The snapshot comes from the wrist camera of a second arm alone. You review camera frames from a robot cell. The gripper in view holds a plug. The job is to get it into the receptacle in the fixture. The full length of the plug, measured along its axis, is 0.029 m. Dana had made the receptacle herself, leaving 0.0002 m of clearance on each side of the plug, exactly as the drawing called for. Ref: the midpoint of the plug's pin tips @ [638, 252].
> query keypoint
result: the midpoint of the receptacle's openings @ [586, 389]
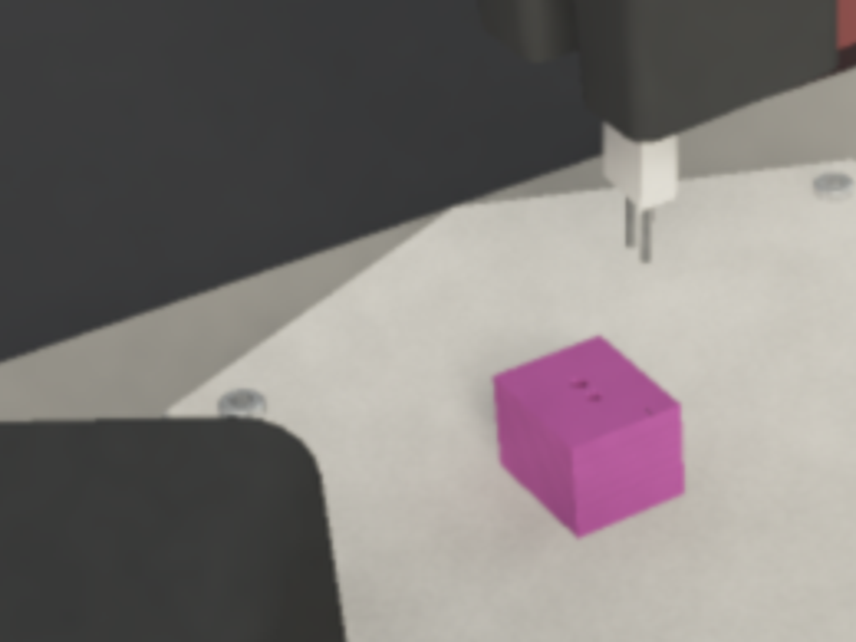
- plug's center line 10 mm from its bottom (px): [639, 161]
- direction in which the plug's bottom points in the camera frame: [-0.08, 0.79, 0.60]
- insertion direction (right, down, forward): [-0.02, 0.84, 0.54]
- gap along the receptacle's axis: 1.50 cm
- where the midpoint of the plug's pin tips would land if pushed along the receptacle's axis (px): [645, 390]
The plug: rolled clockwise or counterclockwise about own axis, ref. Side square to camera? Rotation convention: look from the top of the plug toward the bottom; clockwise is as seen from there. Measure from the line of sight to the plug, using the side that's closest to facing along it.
counterclockwise
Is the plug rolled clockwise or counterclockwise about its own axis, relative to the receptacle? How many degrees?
Hard to tell from this view: somewhere between 11° clockwise and 24° counterclockwise. A closer look or another angle would help.
